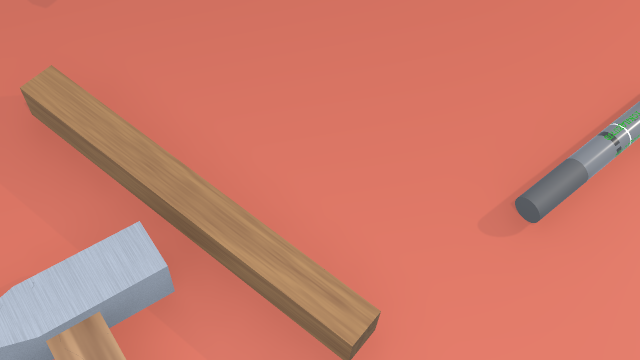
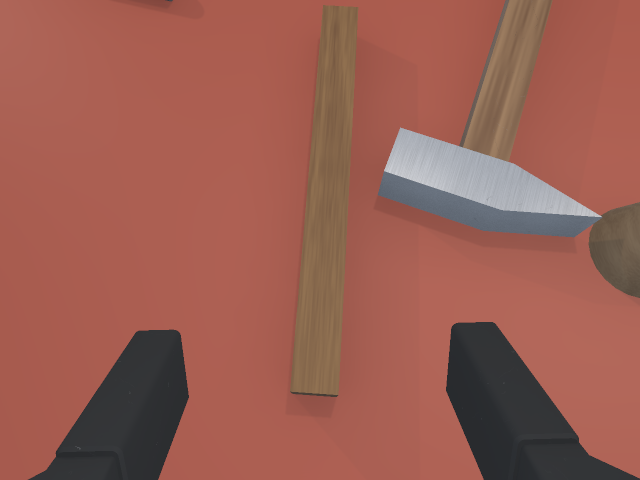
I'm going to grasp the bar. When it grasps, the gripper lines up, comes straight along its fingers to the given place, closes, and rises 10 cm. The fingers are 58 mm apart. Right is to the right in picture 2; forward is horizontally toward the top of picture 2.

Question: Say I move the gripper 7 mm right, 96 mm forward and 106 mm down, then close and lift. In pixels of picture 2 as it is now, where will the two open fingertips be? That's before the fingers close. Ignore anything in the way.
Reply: (274, 188) and (390, 186)

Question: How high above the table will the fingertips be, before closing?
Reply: 30 mm

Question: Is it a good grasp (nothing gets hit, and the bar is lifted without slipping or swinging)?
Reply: No

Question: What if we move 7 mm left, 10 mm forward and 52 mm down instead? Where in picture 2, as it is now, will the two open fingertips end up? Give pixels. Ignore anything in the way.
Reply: (208, 348) and (383, 344)

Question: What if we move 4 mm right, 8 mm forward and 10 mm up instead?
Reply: (198, 322) and (476, 315)
